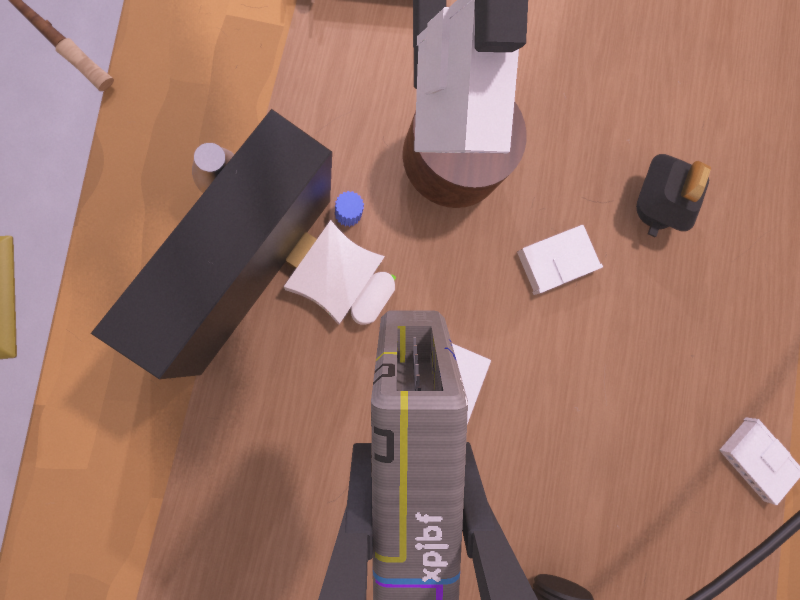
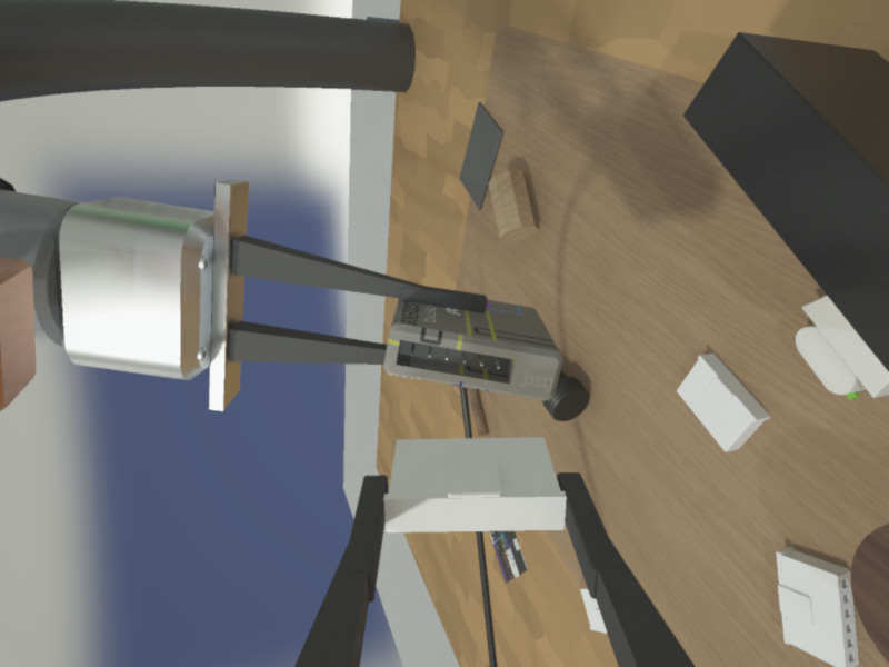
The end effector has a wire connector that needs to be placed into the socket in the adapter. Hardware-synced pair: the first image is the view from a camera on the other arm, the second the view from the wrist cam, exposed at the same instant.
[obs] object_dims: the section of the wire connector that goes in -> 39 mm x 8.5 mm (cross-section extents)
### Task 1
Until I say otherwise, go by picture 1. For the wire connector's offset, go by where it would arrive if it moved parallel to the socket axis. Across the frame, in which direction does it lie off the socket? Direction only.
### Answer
right
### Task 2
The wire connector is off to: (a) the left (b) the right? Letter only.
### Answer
b
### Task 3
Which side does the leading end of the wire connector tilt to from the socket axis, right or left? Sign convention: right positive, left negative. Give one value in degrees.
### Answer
-1.6
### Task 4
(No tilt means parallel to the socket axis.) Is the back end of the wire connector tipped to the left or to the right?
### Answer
right
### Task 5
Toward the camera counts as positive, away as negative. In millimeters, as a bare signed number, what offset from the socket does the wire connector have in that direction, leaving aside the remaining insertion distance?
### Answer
-4.9
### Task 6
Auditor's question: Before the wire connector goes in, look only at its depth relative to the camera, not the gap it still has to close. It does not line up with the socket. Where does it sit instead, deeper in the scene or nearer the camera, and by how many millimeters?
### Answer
Deeper in the scene, 4.9 mm
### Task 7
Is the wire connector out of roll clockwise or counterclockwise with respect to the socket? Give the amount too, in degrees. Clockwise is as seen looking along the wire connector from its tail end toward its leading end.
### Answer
counterclockwise, 11.8°
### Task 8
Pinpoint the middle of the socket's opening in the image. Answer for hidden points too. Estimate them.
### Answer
(416, 353)
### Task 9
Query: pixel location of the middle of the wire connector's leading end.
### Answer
(454, 152)
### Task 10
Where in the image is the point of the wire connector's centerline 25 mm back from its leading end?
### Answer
(462, 23)
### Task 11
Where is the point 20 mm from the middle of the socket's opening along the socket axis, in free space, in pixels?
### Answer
(418, 268)
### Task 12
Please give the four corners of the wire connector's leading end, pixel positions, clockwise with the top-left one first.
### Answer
(414, 151), (464, 151), (509, 153), (447, 153)
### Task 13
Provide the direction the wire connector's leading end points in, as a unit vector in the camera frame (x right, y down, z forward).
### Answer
[-0.03, 0.96, 0.27]
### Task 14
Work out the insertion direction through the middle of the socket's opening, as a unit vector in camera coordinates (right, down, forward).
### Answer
[-0.01, 0.96, 0.27]
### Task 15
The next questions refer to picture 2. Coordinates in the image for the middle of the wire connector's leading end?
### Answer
(470, 451)
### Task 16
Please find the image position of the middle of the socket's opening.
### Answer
(455, 362)
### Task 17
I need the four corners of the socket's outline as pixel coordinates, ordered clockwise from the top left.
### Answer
(400, 339), (515, 359), (509, 384), (395, 364)
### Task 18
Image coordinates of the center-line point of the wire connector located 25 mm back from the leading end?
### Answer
(474, 511)
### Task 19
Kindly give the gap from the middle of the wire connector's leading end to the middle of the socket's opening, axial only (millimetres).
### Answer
44.5 mm
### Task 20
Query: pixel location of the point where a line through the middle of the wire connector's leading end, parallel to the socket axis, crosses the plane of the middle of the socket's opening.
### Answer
(464, 384)
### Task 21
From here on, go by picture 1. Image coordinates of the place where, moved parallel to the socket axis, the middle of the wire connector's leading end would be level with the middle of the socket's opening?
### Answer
(447, 346)
